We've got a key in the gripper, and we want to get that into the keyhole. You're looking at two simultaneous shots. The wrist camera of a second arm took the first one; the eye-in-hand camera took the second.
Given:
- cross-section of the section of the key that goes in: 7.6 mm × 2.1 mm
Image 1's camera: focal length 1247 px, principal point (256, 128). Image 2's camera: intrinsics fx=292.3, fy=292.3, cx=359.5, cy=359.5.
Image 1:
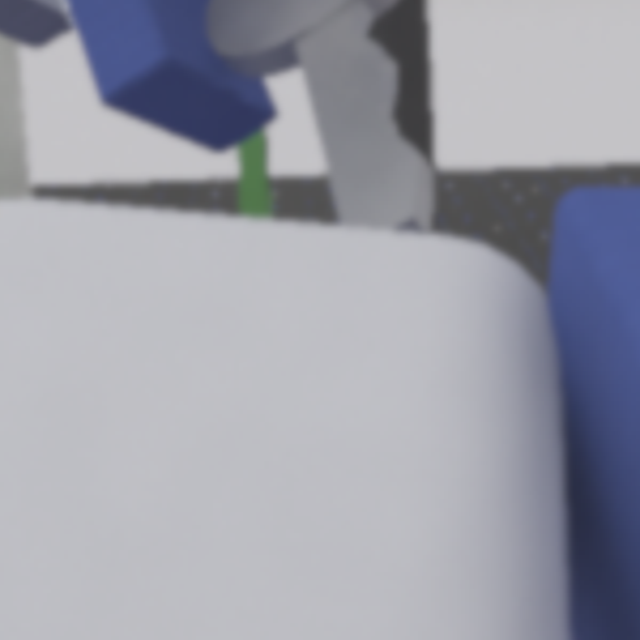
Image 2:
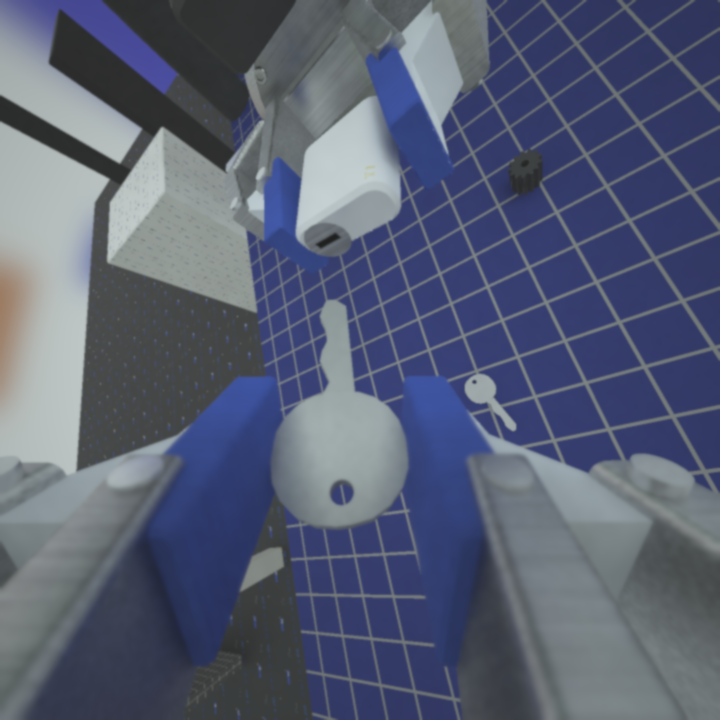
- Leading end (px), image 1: (406, 236)
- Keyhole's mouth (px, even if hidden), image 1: (383, 363)
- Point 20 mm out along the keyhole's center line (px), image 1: (417, 201)
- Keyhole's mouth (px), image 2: (327, 240)
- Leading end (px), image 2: (331, 303)
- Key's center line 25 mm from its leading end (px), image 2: (335, 378)
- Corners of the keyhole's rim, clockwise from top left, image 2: (314, 244), (335, 232), (341, 237), (320, 248)
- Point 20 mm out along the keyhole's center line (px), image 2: (323, 302)
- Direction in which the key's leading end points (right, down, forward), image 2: [-0.10, -0.78, 0.62]
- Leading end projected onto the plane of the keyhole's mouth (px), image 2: (334, 244)
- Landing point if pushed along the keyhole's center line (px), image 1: (369, 400)

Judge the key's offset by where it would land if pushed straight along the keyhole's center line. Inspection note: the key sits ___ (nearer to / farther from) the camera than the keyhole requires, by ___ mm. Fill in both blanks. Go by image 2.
Farther from, 1.2 mm

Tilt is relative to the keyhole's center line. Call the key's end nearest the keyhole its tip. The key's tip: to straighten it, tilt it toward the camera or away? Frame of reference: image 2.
Toward, by 20°.

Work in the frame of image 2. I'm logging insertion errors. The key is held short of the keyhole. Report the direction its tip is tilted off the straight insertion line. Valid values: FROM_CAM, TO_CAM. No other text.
FROM_CAM

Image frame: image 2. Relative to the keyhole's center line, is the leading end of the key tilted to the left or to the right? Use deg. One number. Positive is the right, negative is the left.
-4

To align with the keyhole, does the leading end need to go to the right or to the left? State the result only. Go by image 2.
Left

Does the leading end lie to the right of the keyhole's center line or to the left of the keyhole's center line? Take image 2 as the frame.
Right

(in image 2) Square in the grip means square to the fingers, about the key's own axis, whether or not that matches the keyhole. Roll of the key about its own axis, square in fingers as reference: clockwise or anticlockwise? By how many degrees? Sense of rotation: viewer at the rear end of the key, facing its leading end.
1 degree anticlockwise

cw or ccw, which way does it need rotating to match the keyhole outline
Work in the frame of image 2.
ccw

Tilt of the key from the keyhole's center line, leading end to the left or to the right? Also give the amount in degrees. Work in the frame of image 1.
19 degrees right

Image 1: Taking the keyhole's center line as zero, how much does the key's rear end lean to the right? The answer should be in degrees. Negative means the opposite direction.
-19

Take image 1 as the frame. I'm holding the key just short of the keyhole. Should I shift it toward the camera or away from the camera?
I should shift it toward the camera.

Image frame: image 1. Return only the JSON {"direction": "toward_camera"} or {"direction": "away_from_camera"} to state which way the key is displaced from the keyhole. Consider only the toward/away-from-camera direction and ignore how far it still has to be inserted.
{"direction": "away_from_camera"}
